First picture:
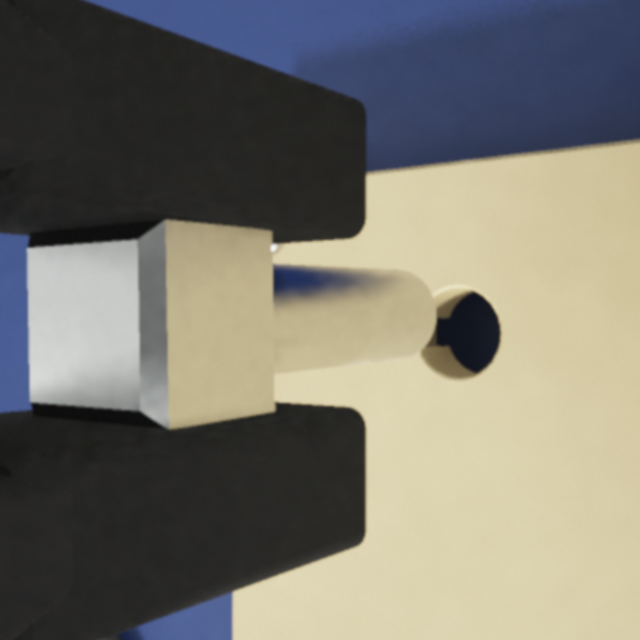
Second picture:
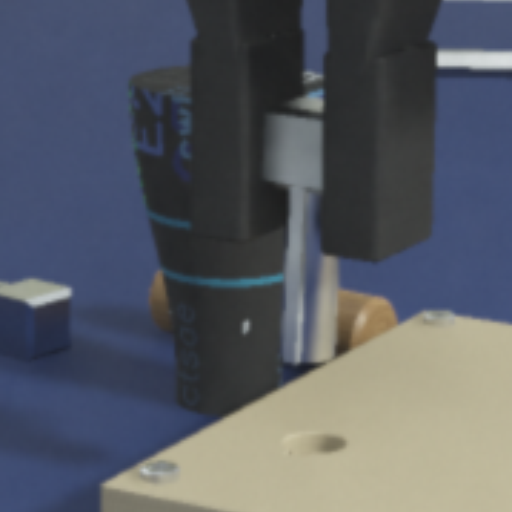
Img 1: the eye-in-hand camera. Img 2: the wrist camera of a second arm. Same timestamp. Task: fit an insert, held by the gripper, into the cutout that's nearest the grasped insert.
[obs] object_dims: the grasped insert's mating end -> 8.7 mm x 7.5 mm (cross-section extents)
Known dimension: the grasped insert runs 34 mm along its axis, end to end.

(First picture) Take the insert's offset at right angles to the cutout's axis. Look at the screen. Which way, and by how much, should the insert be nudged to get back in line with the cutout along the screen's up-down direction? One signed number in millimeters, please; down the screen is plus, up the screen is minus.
+1.6 mm
